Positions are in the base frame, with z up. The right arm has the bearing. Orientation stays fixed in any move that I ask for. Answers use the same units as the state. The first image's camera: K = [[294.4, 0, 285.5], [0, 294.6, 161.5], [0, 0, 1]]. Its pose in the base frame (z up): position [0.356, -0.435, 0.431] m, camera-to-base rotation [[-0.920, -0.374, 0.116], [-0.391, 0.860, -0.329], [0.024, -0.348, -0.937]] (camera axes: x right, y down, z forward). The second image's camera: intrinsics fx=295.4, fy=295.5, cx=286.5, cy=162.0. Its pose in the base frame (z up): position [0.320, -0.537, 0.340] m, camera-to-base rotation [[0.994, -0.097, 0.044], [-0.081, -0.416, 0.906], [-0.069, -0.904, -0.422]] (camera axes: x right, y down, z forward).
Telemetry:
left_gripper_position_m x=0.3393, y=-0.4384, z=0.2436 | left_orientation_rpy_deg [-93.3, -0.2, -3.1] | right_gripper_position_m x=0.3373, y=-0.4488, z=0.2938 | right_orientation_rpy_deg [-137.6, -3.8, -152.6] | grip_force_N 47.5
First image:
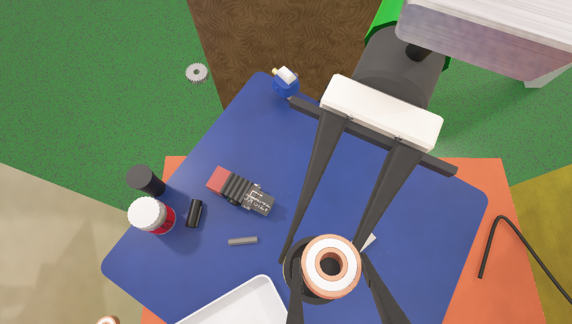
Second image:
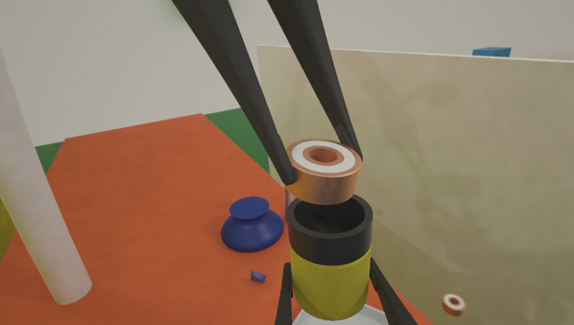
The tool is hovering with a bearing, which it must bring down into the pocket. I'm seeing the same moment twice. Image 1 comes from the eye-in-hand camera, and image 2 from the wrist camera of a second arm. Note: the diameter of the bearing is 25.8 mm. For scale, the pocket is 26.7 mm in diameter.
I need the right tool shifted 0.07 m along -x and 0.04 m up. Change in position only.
x=-0.0700, y=0.0000, z=0.0400

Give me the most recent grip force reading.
47.5 N

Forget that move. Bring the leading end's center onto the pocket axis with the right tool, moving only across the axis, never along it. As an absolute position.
x=0.3412, y=-0.4469, z=0.2938
